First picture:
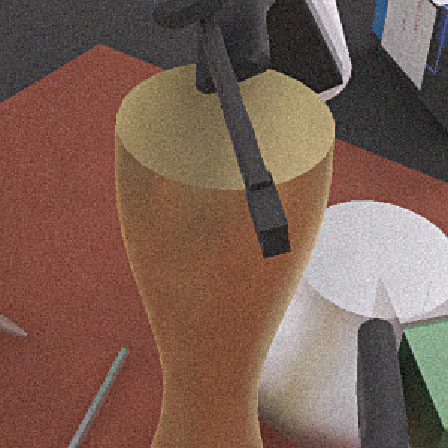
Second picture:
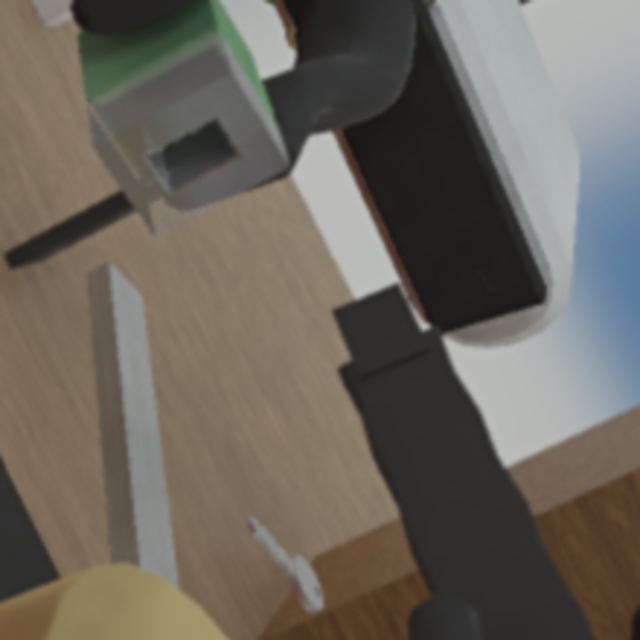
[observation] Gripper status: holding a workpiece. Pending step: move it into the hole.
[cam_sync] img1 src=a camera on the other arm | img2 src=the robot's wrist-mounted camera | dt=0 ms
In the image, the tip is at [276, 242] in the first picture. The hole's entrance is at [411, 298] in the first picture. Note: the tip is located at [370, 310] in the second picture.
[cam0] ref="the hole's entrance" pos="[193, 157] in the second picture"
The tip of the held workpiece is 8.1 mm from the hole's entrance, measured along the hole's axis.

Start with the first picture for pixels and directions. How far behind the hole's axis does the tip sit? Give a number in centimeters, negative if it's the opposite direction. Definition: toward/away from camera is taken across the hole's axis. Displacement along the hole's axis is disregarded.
-1.29
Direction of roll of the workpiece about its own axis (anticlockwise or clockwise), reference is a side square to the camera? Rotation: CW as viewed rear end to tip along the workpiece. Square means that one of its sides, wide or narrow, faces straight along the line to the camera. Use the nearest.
Anticlockwise
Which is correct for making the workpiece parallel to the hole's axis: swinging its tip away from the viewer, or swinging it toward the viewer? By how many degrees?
Toward, 3 degrees
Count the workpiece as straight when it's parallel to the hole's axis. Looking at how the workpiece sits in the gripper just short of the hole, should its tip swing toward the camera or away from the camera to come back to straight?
Its tip should swing 3° toward the camera.
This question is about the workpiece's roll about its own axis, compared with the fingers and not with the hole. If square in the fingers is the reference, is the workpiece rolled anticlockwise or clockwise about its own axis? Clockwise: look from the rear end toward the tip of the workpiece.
Anticlockwise
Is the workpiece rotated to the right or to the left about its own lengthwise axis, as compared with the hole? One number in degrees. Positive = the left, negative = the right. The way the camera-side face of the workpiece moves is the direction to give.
8
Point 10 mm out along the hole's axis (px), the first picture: [388, 246]
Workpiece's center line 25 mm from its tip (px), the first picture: [237, 120]
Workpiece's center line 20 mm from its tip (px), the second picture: [434, 452]
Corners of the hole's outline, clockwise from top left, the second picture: [147, 157], [216, 121], [238, 156], [170, 192]
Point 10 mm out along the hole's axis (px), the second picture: [207, 216]
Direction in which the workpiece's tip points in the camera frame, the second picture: [-0.22, -0.51, 0.83]
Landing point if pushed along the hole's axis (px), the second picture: [352, 261]
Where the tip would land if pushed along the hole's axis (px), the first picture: [290, 288]
